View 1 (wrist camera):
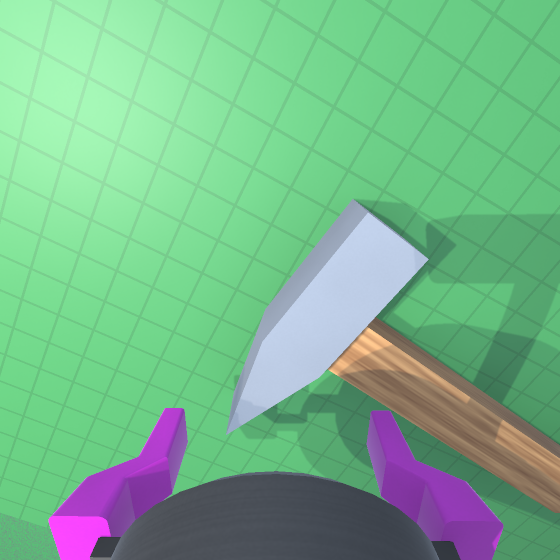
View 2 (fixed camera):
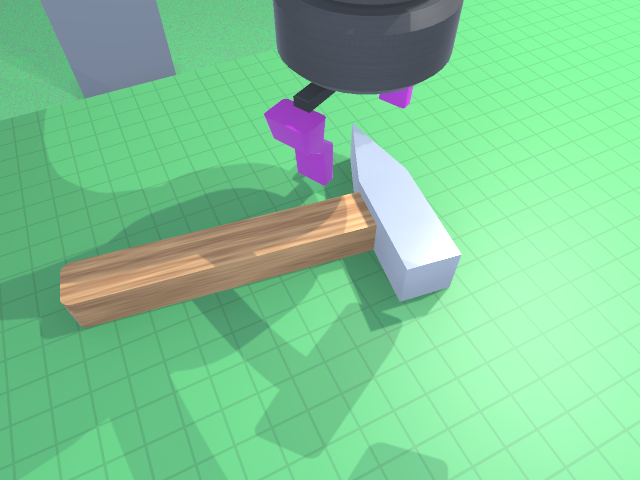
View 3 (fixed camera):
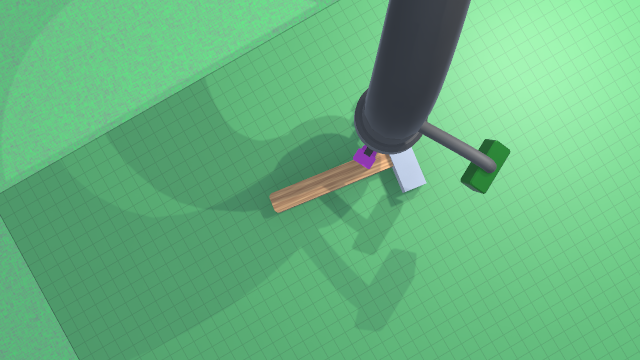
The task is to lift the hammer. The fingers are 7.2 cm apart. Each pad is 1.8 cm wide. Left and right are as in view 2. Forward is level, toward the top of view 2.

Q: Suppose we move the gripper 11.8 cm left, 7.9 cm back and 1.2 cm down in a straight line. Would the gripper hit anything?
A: No.
